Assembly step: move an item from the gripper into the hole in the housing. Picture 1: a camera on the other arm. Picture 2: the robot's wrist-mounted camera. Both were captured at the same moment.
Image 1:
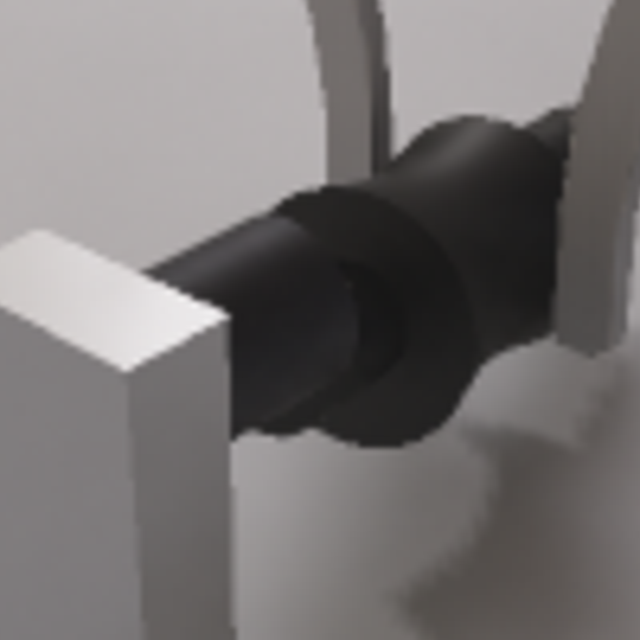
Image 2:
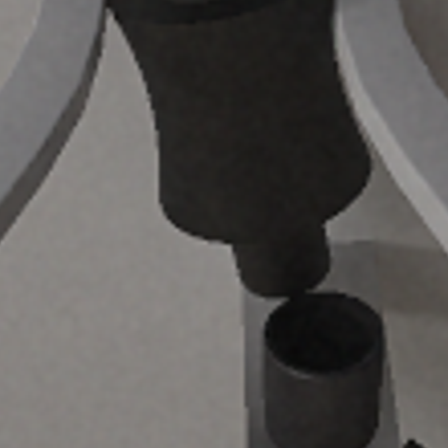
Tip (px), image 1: [264, 377]
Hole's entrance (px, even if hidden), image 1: [290, 299]
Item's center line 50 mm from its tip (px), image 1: [493, 228]
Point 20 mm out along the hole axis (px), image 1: [426, 223]
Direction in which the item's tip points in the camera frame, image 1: [-0.61, 0.36, -0.71]
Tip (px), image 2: [285, 270]
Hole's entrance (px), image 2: [324, 332]
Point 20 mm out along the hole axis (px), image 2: [326, 225]
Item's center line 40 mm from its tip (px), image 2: [230, 23]
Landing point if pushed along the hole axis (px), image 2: [285, 277]
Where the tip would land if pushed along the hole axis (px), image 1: [255, 382]
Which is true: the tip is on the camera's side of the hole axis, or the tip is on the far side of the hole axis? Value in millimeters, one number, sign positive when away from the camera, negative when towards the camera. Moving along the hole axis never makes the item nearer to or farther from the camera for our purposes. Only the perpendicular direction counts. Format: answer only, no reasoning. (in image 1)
+10.7
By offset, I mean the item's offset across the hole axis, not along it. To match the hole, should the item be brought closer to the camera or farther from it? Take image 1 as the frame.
Closer
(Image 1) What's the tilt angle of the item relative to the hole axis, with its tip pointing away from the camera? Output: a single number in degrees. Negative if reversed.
-11
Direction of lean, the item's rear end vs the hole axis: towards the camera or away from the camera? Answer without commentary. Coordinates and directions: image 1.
Away
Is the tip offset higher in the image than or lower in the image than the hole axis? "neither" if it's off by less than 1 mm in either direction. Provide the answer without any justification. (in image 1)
Lower
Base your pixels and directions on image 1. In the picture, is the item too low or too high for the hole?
It's too low in the picture.
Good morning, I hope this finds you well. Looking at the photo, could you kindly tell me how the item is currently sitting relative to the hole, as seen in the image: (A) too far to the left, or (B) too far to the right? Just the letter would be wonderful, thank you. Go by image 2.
A
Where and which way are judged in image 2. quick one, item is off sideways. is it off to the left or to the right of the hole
to the left
